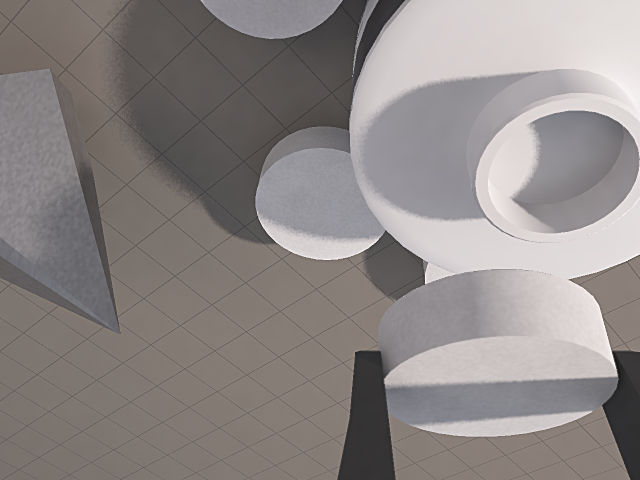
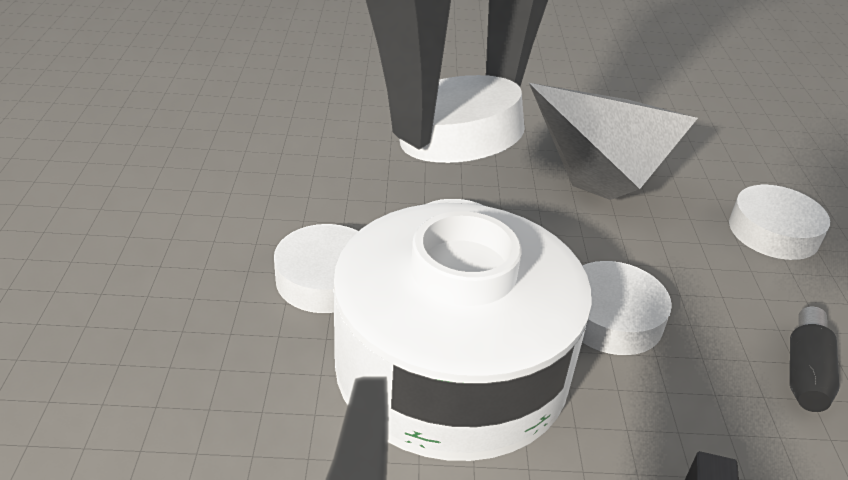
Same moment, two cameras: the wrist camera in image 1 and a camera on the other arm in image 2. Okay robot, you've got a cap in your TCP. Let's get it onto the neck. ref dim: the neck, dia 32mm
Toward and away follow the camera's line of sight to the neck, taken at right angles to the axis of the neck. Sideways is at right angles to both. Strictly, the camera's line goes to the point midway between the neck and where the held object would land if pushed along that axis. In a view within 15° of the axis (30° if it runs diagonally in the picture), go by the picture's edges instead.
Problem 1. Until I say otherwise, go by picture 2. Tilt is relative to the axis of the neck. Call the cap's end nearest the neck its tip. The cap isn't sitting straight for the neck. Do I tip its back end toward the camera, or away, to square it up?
Toward
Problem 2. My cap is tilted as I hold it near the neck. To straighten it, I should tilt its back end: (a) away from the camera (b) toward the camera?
b
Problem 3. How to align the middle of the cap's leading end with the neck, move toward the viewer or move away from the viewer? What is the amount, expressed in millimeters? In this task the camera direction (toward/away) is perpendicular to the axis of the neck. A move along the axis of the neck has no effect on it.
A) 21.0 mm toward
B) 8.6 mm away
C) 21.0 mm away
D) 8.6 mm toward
A
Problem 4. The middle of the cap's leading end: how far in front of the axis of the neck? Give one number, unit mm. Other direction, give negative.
-21.0
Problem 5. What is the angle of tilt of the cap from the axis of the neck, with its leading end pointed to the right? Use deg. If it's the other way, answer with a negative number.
12
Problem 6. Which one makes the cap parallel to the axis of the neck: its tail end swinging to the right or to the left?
Right
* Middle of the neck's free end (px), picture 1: [562, 176]
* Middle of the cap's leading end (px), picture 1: [485, 330]
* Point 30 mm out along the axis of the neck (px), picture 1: [607, 289]
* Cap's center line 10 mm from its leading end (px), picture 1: [493, 384]
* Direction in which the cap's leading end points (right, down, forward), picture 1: [0.03, -0.79, 0.61]
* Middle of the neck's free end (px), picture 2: [467, 242]
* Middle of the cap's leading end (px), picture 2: [461, 135]
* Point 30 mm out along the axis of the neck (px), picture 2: [478, 155]
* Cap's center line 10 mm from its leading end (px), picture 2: [457, 103]
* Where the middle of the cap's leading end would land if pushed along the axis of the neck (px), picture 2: [455, 199]
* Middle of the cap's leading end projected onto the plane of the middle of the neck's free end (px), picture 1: [470, 244]
